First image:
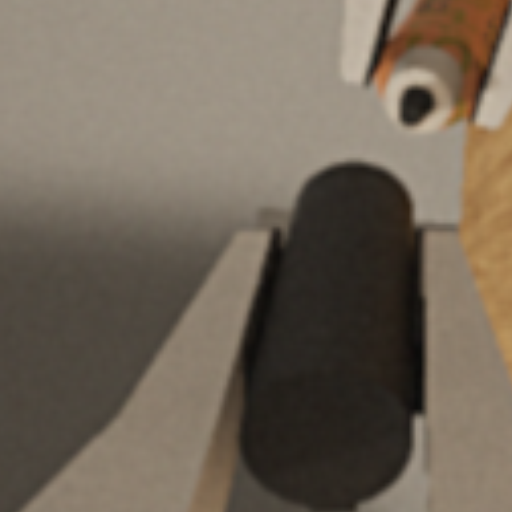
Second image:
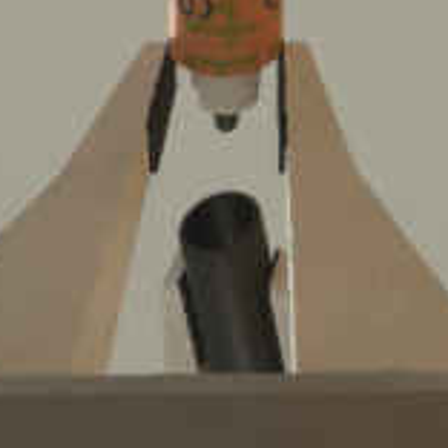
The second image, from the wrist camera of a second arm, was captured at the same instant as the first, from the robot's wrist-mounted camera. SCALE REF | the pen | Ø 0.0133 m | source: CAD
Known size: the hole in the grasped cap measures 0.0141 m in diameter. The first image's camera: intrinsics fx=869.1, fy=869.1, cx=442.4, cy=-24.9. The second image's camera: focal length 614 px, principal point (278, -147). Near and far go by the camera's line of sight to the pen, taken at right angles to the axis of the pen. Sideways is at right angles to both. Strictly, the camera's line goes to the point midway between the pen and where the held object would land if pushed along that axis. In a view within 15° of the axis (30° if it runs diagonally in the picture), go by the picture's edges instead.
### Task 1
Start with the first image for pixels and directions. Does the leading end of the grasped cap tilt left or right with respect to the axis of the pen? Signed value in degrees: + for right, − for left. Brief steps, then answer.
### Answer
Leading end at (354, 213)
30 mm back along its center line: (335, 367)
If it were straight, that would be at (281, 361)
The difference has a component of 51.6 px right
At about 9.17 px/mm, that's 51.6 / 9.17 = 5.6 mm
Its tail end leans asin(5.6 / 30) = 11° that way, so its leading end points left
Answer: -11
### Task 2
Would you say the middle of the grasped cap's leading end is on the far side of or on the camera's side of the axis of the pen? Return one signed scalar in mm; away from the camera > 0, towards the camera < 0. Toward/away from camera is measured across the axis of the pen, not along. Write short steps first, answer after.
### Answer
The first image: leading end at (354, 213), pen at (409, 117)
The second image: leading end at (219, 221), pen at (226, 125)
Let g be the gap along the axis, d the offset away from the first image's camera, and s the offset to the right in the first image
s ≈ -1.2 mm
In the first image it looks 15.5 mm out along the axis: 0.47 g + 0.88 d + 0.01 s = 15.5
In the second image it looks 17.7 mm out along the axis: 0.8 g - 0.59 d - 0.04 s = 17.7
Solving: g = 25.2 mm, d = 4.2 mm
Answer: 4.2
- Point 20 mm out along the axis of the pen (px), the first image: (381, 177)
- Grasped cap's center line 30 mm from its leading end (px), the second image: (247, 344)
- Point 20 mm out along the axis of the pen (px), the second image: (226, 215)
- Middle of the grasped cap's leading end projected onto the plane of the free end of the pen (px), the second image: (218, 112)
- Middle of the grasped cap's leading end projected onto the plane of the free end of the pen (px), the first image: (394, 134)
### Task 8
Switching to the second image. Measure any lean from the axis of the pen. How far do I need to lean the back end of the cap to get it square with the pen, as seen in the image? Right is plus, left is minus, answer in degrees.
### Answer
-11°
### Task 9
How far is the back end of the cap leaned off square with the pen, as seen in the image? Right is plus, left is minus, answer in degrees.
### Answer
11°
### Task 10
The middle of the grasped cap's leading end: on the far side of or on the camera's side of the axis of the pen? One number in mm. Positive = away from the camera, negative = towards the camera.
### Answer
4.0
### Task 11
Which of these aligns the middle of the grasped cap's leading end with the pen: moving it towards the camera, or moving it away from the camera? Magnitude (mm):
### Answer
Towards, 4.0 mm
